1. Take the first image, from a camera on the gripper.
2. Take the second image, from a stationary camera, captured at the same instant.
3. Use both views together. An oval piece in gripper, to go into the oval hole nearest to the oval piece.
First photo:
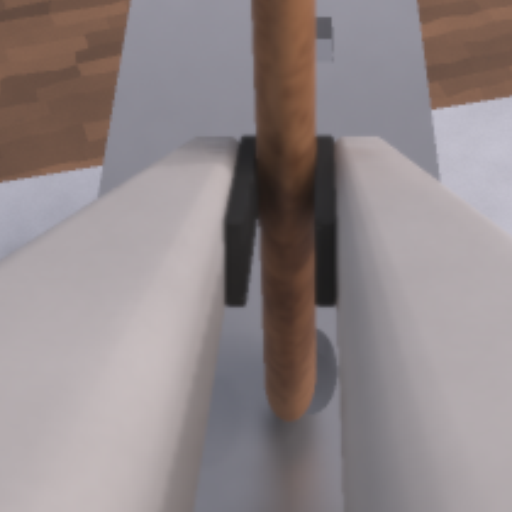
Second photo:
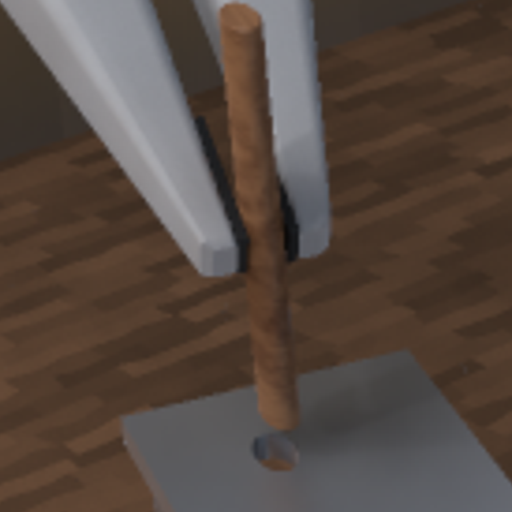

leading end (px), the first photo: (290, 378)
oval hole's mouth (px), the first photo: (310, 369)
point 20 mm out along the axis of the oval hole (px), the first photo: (309, 265)
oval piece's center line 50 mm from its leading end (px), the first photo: (284, 76)
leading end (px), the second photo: (280, 414)
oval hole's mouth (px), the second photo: (275, 452)
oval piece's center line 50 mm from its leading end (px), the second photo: (253, 154)
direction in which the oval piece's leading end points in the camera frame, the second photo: [0.02, 0.94, 0.35]
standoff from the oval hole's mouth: 4.4 mm
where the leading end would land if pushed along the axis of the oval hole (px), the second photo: (282, 436)
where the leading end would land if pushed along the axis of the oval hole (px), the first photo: (290, 399)
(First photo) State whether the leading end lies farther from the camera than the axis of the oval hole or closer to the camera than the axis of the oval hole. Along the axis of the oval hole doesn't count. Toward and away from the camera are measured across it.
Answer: closer
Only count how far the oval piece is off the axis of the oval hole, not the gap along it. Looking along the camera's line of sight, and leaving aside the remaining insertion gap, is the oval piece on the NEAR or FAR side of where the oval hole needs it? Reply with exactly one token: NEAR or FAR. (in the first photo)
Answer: NEAR
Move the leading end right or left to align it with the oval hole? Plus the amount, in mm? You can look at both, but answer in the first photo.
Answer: right, 2.7 mm
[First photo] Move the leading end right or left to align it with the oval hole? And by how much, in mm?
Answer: right, 2.7 mm
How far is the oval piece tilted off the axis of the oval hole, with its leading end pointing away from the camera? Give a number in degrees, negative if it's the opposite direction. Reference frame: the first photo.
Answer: 0
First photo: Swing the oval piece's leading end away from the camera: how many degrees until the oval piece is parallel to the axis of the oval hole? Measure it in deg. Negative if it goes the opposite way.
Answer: 0
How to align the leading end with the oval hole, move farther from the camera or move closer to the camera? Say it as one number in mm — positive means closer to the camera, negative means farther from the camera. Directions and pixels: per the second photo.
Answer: 5.5
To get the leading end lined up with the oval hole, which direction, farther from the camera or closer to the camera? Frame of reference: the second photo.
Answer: closer
